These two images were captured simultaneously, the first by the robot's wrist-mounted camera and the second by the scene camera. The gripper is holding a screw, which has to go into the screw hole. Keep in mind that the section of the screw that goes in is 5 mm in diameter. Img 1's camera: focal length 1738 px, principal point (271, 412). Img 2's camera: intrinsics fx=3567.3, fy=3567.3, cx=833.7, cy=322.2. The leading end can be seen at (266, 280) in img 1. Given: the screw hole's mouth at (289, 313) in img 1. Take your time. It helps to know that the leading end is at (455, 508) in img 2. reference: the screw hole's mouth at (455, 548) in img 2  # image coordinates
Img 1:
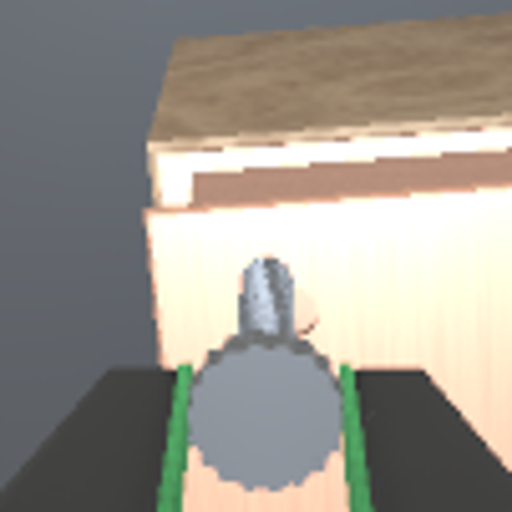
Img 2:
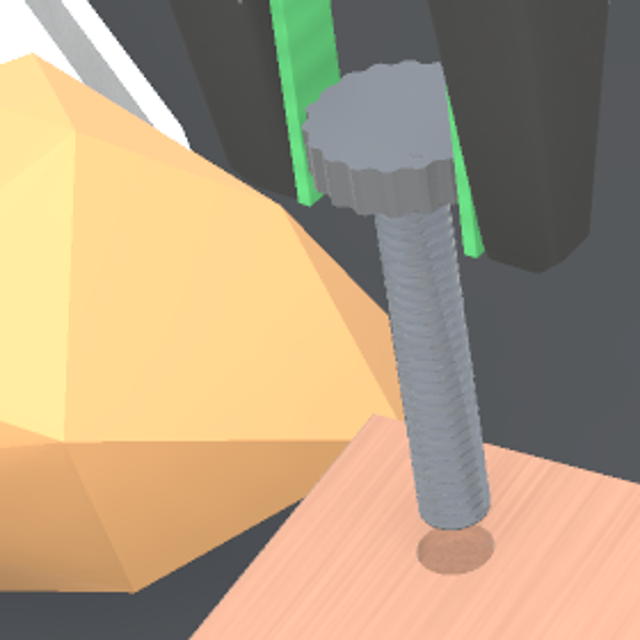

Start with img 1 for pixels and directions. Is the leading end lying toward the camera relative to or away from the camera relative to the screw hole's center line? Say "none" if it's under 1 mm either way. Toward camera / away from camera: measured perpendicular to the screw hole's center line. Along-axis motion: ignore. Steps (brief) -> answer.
Img 1: leading end at (266, 280), screw hole at (289, 313)
Img 2: leading end at (455, 508), screw hole at (455, 548)
Let g be the gap along the axis, d the offset away from img 1's camera, and s the offset to the right in img 1
s ≈ -2.1 mm
In img 1 it looks -3.1 mm out along the axis: 0.33 g + 0.94 d + 0.02 s = -3.1
In img 2 it looks 2.7 mm out along the axis: 0.75 g - 0.53 d - 0.41 s = 2.7
Solving: g = 0.1 mm, d = -3.3 mm
=> Toward
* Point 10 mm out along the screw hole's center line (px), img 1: (290, 351)
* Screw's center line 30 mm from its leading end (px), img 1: (265, 405)
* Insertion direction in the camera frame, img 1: [0.00, -0.39, 0.92]
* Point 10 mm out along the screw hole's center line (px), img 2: (439, 435)
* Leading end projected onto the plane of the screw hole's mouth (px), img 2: (455, 510)
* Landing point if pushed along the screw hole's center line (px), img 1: (266, 280)
